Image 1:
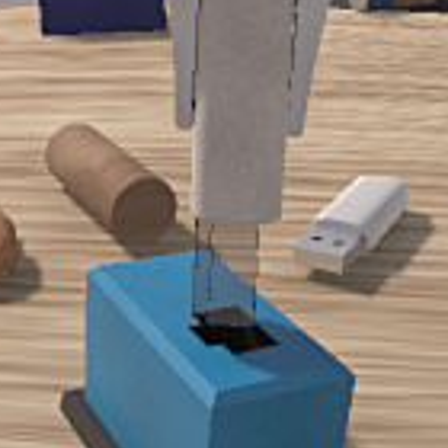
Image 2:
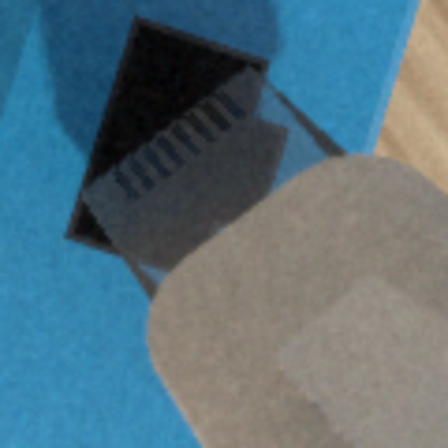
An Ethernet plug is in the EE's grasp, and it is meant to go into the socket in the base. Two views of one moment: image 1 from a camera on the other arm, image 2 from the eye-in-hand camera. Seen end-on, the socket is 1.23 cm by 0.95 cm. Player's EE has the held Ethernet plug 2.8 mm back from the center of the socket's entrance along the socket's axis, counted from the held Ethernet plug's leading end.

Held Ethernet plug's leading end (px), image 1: [231, 312]
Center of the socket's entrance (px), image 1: [235, 329]
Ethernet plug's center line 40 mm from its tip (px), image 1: [245, 33]
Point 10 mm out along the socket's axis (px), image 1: [241, 267]
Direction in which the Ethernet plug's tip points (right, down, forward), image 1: [-0.06, 0.95, 0.30]
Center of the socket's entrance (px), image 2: [167, 149]
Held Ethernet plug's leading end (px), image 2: [201, 173]
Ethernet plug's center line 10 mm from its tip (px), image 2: [277, 262]
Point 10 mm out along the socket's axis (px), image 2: [253, 207]
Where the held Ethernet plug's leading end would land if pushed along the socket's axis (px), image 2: [178, 157]
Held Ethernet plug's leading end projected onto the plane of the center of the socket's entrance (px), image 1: [229, 329]
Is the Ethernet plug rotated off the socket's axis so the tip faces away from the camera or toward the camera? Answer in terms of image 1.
Toward
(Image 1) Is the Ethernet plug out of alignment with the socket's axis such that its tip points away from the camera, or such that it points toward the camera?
Toward
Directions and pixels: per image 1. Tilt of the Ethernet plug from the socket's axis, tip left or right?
Right
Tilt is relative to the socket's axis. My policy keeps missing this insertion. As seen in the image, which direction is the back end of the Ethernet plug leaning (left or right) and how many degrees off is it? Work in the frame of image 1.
Left, 3 degrees
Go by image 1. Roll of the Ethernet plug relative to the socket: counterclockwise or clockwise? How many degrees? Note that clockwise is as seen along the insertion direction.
Clockwise, 31°
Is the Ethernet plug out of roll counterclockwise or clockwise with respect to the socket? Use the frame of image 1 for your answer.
Clockwise
